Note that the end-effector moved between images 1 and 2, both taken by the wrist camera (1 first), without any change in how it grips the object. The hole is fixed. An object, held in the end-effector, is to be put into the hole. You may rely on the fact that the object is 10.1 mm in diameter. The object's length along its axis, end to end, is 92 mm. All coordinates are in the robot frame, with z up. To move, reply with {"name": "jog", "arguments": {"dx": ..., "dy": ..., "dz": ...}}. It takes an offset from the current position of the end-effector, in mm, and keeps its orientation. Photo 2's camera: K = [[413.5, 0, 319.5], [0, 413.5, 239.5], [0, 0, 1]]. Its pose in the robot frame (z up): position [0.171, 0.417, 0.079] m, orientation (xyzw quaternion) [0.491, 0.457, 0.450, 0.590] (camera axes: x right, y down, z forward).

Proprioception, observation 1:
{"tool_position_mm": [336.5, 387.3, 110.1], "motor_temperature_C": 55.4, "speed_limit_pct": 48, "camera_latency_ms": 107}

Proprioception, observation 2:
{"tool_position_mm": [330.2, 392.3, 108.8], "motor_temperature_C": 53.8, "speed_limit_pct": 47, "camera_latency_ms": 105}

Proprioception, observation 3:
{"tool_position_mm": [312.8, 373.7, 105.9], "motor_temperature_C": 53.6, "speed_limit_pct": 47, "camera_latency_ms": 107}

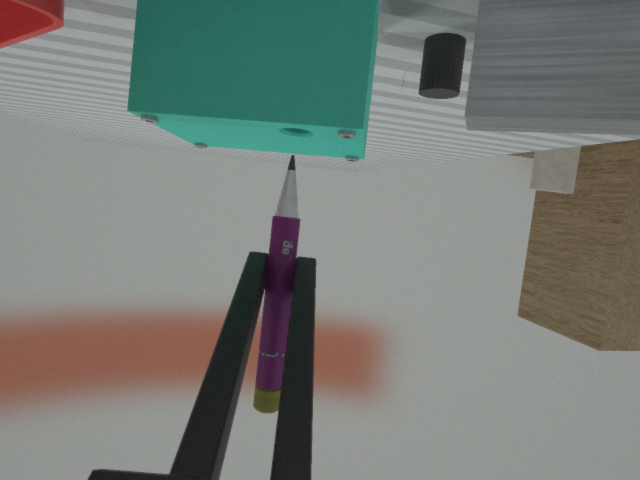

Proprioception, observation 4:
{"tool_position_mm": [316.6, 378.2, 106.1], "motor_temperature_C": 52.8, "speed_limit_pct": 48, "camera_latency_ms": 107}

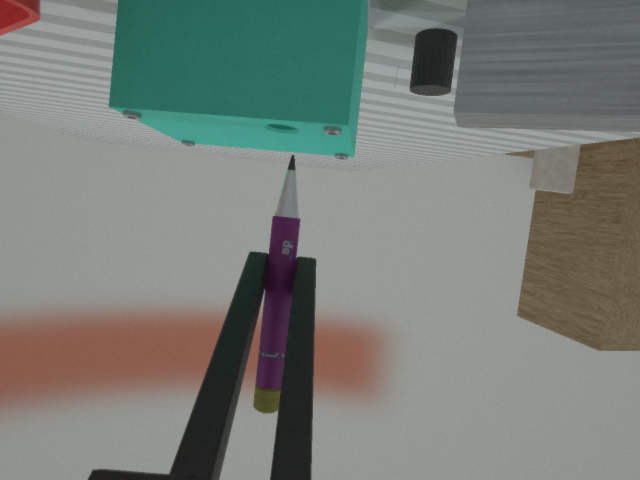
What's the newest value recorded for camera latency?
107 ms

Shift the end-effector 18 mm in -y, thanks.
{"name": "jog", "arguments": {"dx": 0.0, "dy": -18.0, "dz": 0.0}}

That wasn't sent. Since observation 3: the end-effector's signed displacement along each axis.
[3.8, 4.5, 0.2]
